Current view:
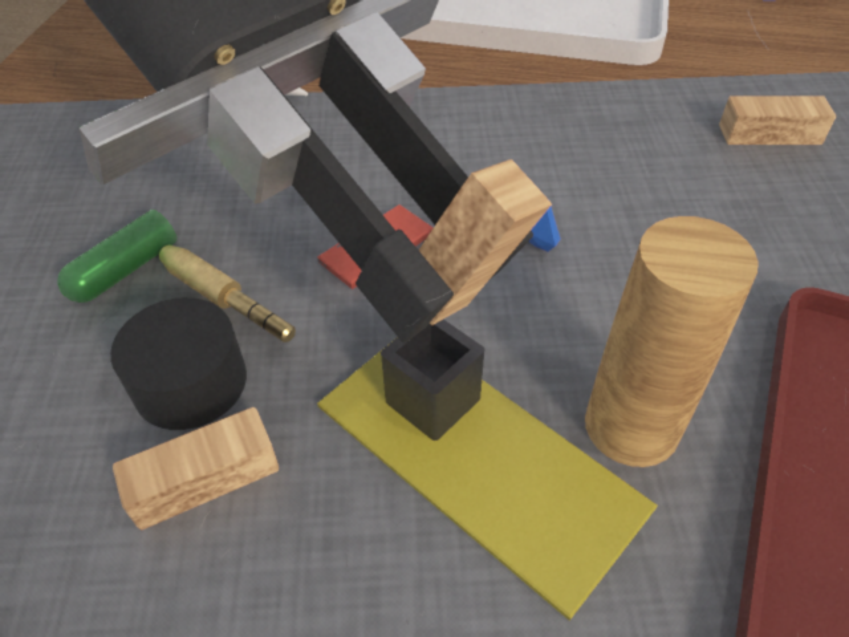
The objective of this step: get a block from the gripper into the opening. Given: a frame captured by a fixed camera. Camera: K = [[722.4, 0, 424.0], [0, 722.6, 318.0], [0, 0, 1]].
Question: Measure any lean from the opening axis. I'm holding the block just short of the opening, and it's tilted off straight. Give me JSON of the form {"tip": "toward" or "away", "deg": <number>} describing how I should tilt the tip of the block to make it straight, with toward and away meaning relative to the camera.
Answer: {"tip": "toward", "deg": 2}
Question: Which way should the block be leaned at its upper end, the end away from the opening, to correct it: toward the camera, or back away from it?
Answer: Back away from it
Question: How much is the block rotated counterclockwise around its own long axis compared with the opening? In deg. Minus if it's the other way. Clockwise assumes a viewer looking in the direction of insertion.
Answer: -3
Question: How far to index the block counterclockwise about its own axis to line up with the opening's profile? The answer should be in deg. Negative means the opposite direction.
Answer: 3
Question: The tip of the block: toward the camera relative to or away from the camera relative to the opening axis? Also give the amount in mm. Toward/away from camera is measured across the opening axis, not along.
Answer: 0.0 mm
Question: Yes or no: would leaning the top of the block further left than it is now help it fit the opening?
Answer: yes
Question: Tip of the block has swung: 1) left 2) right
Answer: 1
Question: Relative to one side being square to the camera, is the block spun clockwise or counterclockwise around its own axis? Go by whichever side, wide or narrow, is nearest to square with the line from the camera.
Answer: clockwise
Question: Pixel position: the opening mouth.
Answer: (432,351)
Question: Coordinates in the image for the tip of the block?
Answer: (431,295)
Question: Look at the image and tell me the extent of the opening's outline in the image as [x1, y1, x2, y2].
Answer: [394, 322, 470, 382]
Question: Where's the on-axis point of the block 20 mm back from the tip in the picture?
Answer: (467,247)
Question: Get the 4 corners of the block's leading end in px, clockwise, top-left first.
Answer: (398,284), (432,269), (463,306), (430,323)
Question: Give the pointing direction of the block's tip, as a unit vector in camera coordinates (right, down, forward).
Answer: [-0.43, 0.55, 0.71]
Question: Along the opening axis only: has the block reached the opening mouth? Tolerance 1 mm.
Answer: no
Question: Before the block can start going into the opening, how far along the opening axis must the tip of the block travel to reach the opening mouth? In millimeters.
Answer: 23.7 mm
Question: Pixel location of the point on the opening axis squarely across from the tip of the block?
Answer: (432,295)
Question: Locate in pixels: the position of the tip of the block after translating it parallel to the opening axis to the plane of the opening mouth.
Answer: (431,351)
